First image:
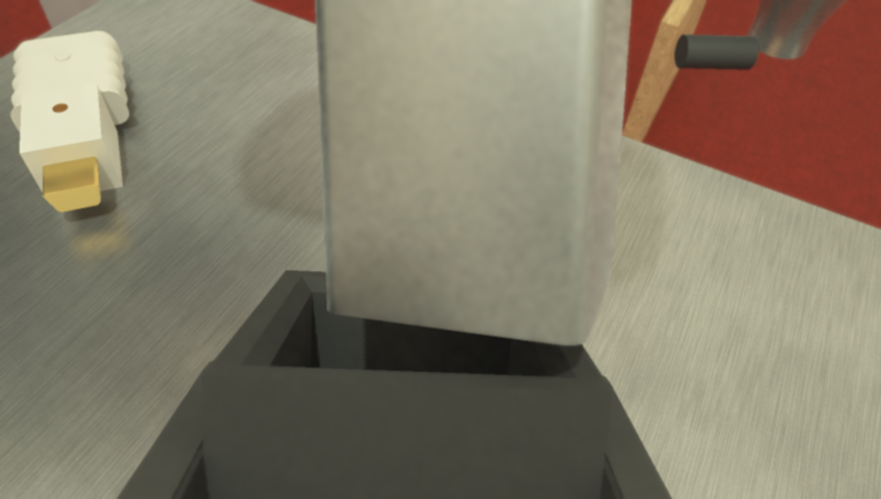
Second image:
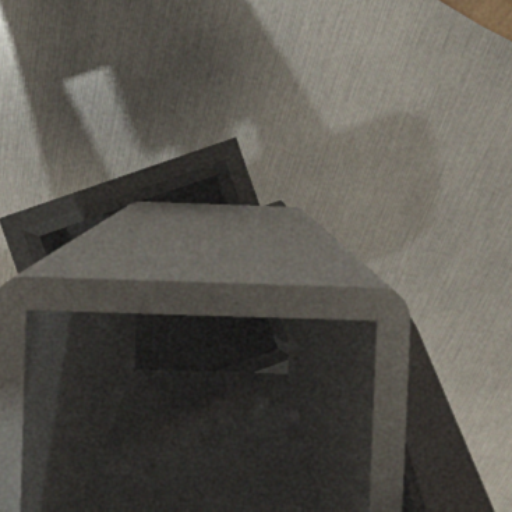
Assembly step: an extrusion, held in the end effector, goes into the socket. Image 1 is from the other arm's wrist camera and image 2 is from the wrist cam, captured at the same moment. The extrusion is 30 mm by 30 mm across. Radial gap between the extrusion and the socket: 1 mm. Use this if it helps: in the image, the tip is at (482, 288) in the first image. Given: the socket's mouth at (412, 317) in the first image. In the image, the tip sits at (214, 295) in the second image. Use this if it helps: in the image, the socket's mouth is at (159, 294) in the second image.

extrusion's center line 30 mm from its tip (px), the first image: (487, 43)
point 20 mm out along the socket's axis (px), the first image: (419, 166)
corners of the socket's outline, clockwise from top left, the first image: (312, 279), (515, 288), (555, 369), (263, 358)
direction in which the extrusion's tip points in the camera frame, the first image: [-0.01, 0.97, 0.25]
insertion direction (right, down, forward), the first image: [-0.06, 0.97, 0.22]
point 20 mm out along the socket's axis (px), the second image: (154, 312)
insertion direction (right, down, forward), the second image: [-0.07, 0.00, 1.00]
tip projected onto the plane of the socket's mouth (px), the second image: (213, 291)
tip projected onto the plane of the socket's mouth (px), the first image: (479, 326)
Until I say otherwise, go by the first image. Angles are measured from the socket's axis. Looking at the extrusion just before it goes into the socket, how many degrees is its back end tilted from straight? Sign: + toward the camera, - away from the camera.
+2°
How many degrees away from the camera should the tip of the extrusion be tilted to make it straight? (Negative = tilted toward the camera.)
-2°
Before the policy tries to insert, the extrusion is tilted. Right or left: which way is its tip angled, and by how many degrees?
Right, 3 degrees
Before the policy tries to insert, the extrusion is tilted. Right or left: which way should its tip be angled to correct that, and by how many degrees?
Left, 3 degrees
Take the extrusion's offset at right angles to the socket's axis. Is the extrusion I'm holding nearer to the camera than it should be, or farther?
It's nearer than it should be.
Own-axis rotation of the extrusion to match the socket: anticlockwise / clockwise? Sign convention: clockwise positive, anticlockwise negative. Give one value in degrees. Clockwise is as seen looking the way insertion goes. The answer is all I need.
-21
